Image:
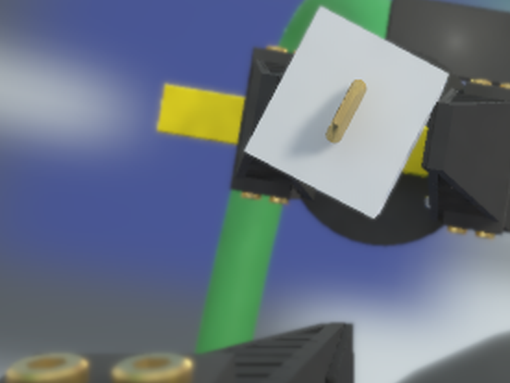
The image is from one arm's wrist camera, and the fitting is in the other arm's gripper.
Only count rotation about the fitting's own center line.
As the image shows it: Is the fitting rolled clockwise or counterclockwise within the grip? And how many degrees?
clockwise, 18°
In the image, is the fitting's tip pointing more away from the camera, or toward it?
toward
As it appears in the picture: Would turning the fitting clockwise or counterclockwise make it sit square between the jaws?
counterclockwise
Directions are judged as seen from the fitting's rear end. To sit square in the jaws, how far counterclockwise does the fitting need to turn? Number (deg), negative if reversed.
-18
